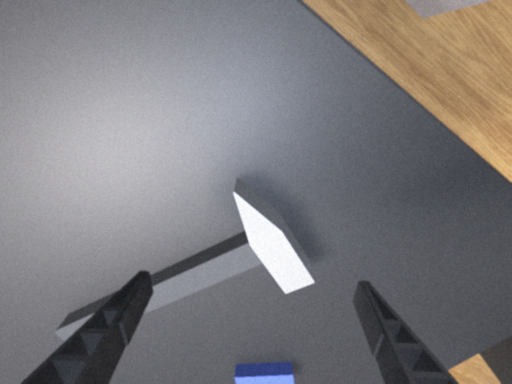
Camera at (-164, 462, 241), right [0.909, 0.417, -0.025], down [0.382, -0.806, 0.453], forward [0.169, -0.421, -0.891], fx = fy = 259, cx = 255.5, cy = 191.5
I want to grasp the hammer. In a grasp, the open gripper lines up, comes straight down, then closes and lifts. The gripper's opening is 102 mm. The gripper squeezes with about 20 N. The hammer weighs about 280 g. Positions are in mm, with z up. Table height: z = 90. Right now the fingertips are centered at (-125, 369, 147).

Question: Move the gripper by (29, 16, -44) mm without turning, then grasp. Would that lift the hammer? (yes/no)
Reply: yes

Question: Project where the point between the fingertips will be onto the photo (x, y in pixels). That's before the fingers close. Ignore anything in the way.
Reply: (307, 231)

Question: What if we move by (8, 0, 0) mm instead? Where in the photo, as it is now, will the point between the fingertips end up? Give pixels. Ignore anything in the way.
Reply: (268, 291)
